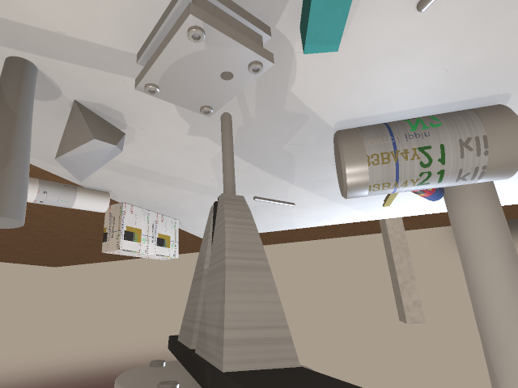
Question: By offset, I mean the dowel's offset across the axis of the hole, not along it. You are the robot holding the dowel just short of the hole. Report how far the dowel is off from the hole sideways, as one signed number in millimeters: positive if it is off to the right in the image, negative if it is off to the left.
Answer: -1.0 mm
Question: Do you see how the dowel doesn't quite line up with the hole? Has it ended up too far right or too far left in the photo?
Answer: It's ended up too far left.
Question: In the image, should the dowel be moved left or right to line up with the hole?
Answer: Right
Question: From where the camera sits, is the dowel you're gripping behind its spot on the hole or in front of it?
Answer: In front
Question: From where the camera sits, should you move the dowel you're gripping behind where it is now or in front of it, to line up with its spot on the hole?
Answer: Behind
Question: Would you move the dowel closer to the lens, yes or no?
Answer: No
